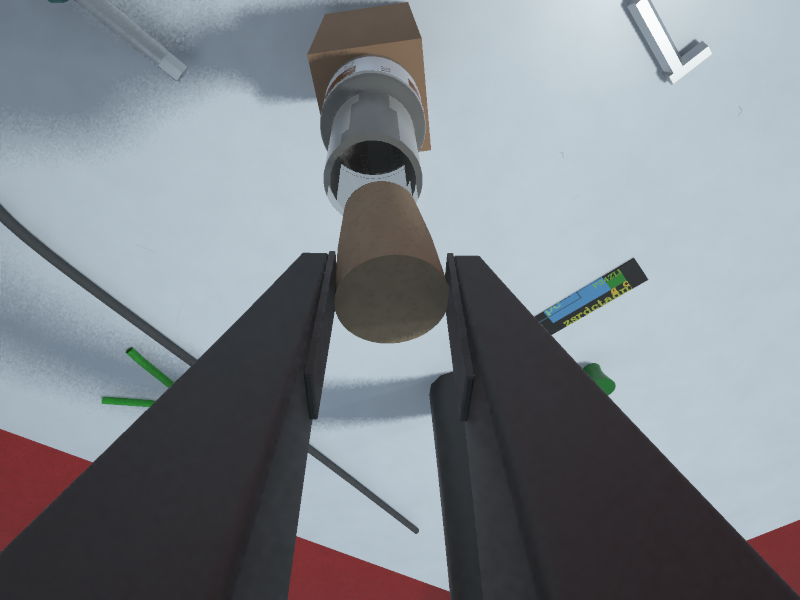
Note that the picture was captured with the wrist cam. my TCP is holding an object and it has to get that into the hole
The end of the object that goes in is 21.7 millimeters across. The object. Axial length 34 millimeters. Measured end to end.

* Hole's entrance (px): (373, 182)
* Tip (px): (380, 214)
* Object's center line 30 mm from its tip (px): (390, 290)
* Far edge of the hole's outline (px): (374, 220)
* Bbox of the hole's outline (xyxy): [330, 140, 415, 220]
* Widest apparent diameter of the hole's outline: 85 px
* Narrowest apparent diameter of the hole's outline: 79 px
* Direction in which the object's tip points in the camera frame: [-0.10, -0.64, 0.76]
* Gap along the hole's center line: 10.6 mm
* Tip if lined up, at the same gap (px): (373, 201)
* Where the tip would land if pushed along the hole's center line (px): (380, 195)

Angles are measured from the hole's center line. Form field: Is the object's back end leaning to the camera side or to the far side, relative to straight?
The back end leans 2° to the far side.

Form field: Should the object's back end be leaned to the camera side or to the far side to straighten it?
The back end should be leaned 2° to the camera side.

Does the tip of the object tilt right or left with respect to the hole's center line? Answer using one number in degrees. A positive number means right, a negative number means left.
-3

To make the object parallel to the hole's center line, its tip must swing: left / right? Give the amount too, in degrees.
Right, 3°

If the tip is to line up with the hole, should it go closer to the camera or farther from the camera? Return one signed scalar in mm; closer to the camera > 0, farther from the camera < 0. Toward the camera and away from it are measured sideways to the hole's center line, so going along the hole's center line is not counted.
+3.7
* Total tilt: 4°
